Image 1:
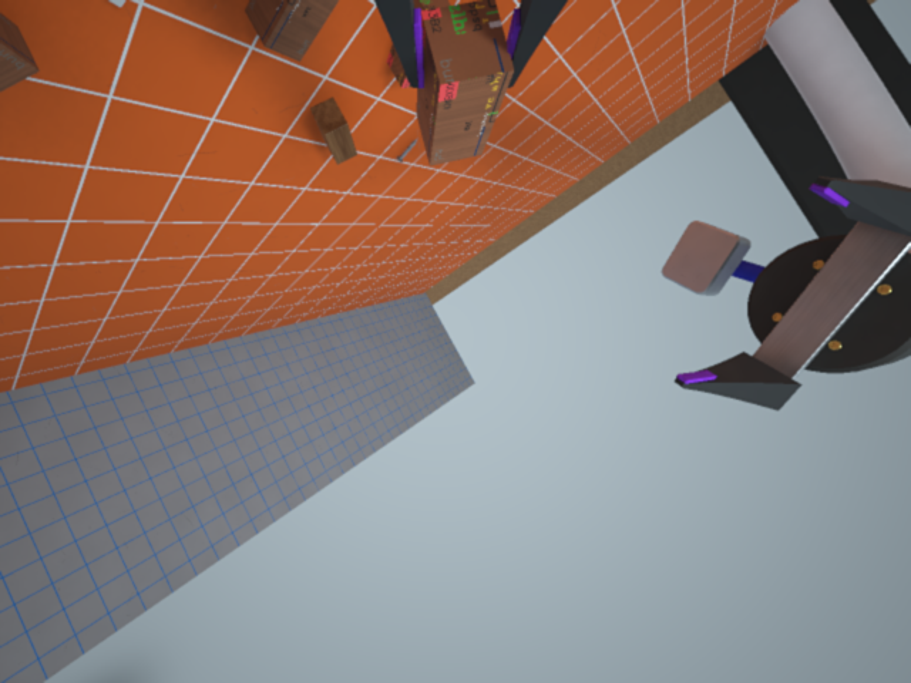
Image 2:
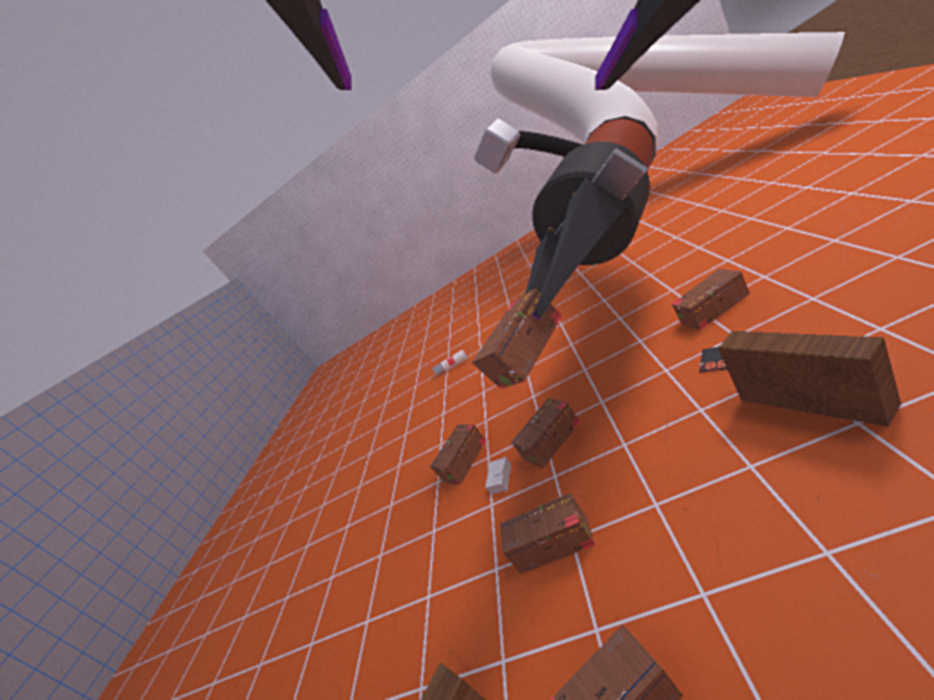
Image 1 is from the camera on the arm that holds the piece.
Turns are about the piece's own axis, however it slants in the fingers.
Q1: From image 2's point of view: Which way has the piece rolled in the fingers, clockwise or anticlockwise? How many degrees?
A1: 15° clockwise
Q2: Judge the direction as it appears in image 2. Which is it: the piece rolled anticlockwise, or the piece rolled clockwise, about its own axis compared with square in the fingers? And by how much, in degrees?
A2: 15° clockwise
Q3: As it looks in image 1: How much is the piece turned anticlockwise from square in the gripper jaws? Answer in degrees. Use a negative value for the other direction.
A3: 15
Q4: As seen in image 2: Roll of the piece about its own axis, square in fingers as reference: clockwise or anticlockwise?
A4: clockwise
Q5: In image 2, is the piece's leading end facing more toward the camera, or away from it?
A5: toward
